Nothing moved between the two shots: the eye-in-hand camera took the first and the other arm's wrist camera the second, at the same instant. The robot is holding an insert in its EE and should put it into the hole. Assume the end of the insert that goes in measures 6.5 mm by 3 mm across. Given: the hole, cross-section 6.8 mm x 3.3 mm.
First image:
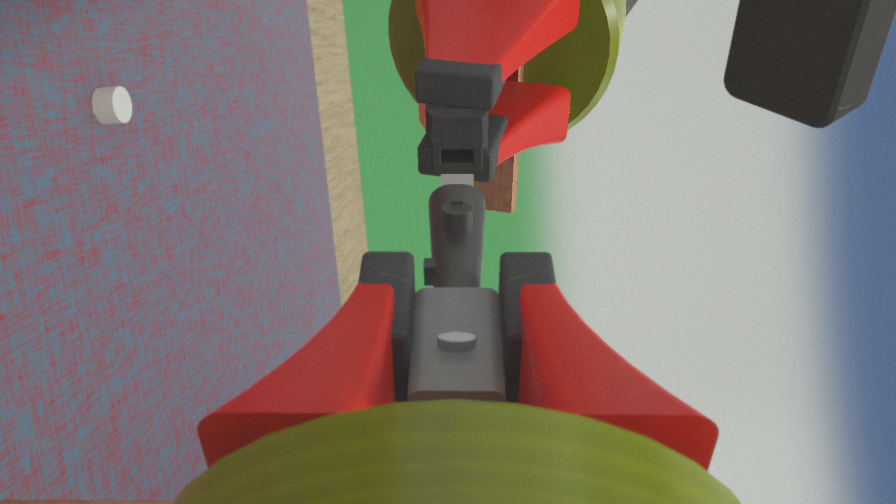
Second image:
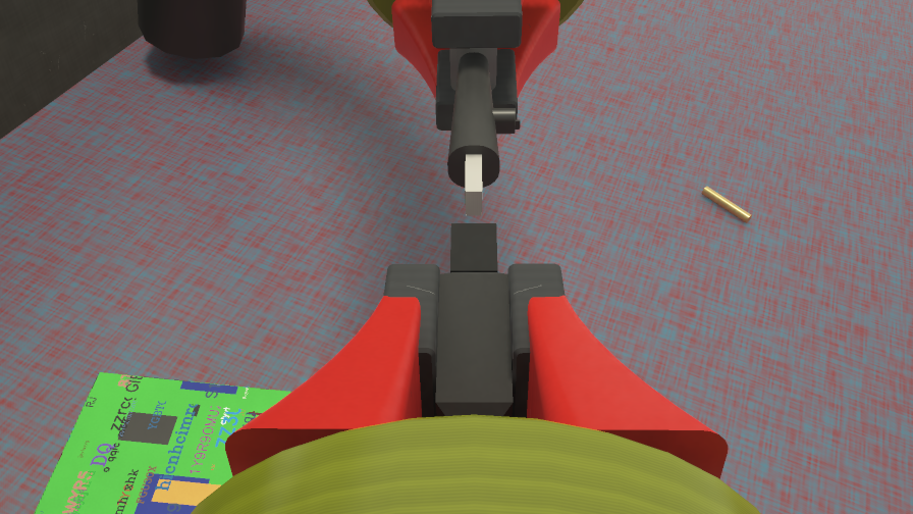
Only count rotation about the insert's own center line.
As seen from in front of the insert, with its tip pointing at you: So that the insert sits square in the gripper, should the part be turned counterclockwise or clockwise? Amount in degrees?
0°

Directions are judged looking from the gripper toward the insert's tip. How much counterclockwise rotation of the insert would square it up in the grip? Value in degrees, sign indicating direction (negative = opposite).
0

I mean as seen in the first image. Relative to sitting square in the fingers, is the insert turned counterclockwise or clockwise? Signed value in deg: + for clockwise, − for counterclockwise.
0
